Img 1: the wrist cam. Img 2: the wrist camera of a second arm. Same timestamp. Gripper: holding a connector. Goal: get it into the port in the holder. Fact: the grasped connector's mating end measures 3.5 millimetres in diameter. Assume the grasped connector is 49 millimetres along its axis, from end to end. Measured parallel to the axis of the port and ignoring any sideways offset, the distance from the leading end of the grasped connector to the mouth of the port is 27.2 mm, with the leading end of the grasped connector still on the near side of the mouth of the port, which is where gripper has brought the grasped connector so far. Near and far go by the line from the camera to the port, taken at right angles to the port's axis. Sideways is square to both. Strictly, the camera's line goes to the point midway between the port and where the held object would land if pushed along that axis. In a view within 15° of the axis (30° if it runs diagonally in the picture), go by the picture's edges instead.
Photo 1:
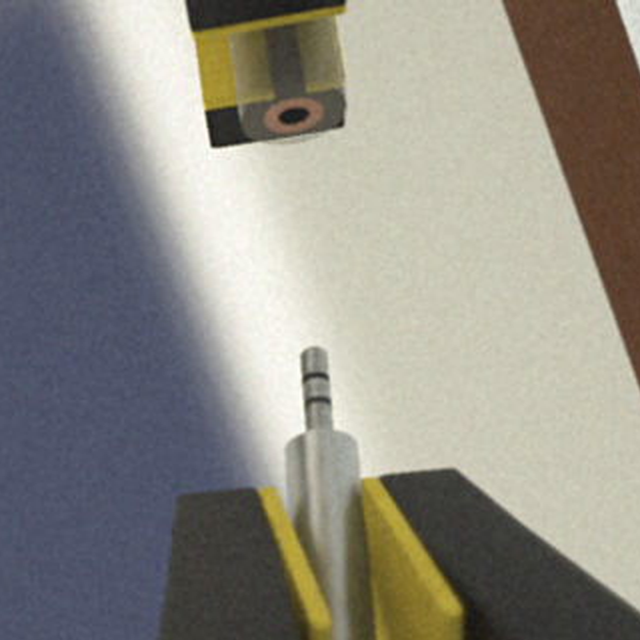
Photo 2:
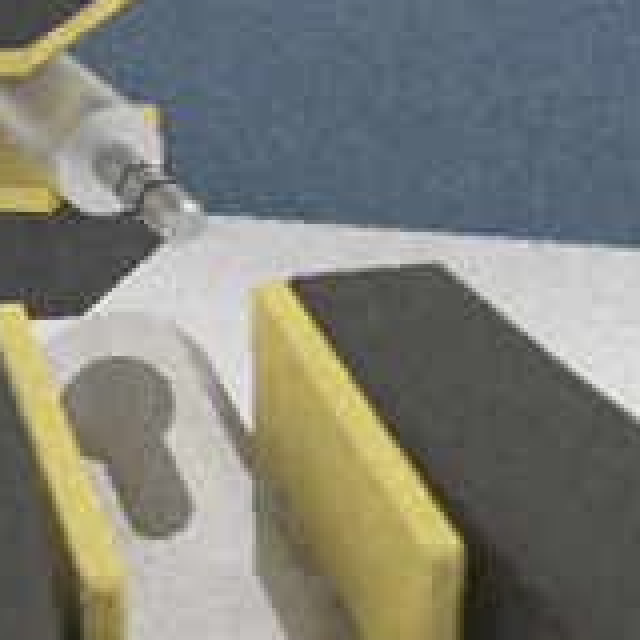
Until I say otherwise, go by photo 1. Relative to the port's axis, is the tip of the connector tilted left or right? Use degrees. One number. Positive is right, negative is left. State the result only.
3
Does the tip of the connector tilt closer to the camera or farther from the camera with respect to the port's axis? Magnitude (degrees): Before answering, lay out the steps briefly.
If it were straight, the connector would be seen about 68° from end-on
It's seen about 55° from end-on
Its back end leans 68 - 55 = 13° closer to the camera, so its tip points farther from the camera
Answer: 13° farther
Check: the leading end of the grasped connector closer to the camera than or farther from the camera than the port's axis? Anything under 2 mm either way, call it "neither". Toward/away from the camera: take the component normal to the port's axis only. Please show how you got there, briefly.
Photo 1: tip at (313, 351), port at (293, 115)
Photo 2: tip at (187, 227), port at (116, 410)
Let g be the gap along the axis, d the offset away from photo 1's camera, and s the offset to the right in photo 1
s ≈ -2.0 mm
In photo 1 it looks 28.3 mm out along the axis: 0.85 g + 0.53 d = 28.3
In photo 2 it looks 9.9 mm across the axis (right is positive): 0.93 d - 0.38 s = 9.9
Solving: g = 27.2 mm, d = 9.8 mm
Answer: farther
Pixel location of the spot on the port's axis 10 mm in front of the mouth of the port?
(304, 187)
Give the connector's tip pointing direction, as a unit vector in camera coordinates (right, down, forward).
[0.00, -0.87, 0.49]
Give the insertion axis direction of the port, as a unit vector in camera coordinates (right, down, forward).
[-0.10, -0.95, 0.29]
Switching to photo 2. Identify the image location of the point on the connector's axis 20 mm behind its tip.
(80, 135)
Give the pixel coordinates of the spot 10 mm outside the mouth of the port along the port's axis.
(89, 349)
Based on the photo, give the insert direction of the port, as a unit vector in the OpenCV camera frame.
[0.04, 0.36, -0.93]
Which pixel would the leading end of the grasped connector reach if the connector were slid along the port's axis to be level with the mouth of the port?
(276, 373)
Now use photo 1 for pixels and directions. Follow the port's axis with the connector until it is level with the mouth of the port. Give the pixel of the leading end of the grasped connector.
(284, 159)
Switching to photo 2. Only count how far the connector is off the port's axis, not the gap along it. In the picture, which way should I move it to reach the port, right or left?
left
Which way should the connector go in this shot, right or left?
It should go left.
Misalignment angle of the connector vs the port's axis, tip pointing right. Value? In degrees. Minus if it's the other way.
11
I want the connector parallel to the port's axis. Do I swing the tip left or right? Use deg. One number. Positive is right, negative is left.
-11
